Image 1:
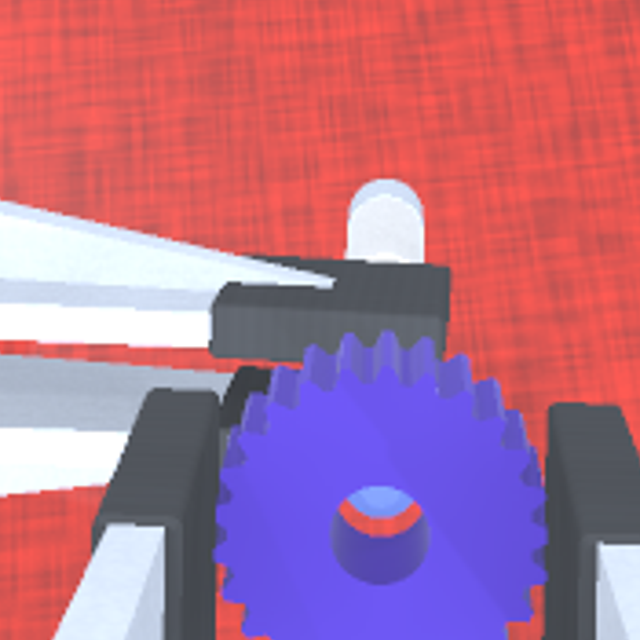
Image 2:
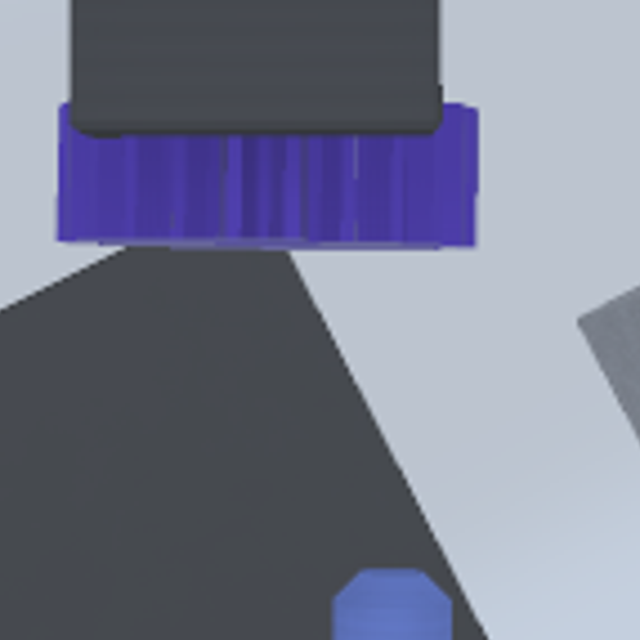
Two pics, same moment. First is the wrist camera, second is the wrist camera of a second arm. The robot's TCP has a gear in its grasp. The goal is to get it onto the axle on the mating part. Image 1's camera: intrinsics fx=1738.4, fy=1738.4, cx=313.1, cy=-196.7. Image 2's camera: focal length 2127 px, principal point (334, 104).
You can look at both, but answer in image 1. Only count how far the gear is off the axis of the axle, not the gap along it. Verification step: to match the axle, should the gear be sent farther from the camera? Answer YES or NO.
YES

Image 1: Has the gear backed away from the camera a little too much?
No

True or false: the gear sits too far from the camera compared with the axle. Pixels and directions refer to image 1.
False
